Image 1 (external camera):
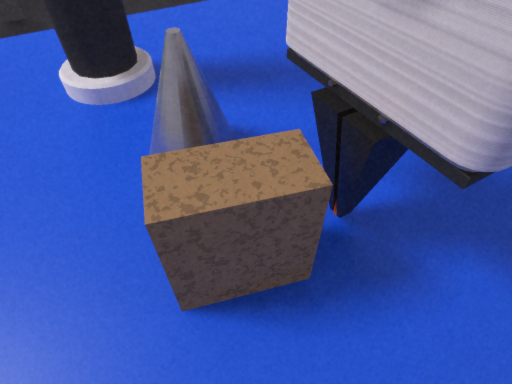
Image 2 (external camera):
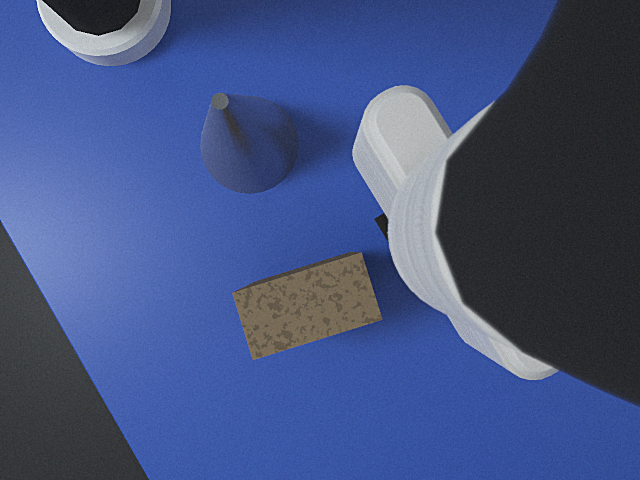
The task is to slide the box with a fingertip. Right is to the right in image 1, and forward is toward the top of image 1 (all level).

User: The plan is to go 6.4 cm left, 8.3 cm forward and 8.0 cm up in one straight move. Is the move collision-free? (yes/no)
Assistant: yes
